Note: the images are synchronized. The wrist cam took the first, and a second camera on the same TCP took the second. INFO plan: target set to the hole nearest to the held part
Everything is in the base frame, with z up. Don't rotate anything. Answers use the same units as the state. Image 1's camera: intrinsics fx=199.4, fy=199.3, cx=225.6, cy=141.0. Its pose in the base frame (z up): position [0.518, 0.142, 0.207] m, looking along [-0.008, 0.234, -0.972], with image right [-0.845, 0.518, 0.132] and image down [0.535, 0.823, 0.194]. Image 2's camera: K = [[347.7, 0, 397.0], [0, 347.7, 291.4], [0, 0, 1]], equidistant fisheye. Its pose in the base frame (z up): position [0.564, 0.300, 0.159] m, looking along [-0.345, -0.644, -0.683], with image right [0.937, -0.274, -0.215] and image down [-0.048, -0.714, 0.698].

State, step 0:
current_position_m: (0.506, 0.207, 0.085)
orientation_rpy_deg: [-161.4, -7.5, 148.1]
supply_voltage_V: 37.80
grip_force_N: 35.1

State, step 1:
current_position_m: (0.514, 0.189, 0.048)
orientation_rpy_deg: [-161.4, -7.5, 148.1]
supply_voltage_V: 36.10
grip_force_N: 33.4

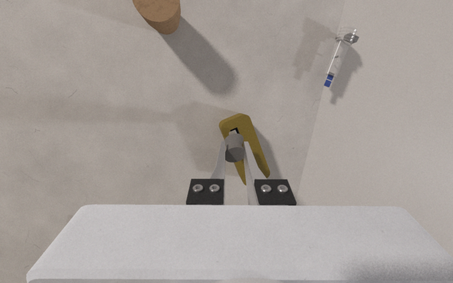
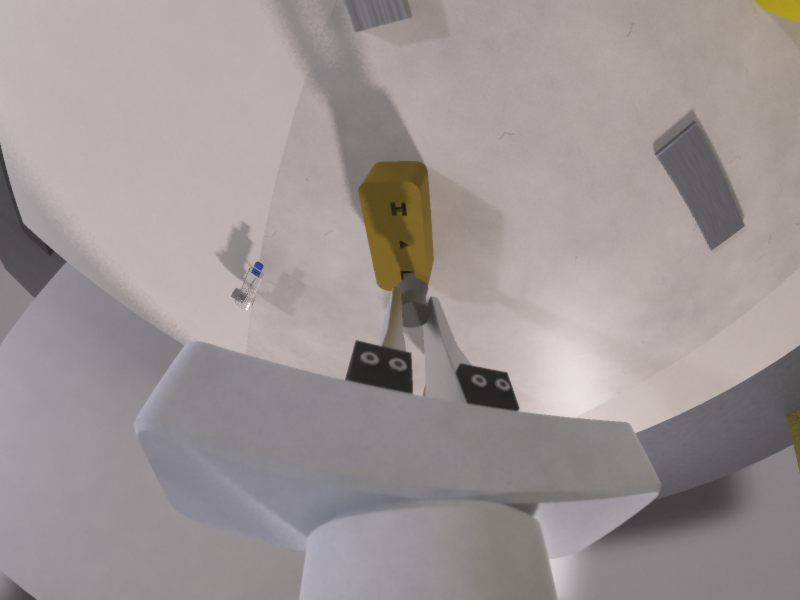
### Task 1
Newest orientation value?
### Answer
[-161.4, -7.5, 148.1]
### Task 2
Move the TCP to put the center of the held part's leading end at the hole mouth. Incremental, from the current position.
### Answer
(-0.002, 0.000, -0.002)
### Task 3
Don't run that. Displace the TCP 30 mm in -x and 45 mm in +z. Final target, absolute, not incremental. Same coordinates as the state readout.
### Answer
(0.484, 0.189, 0.093)
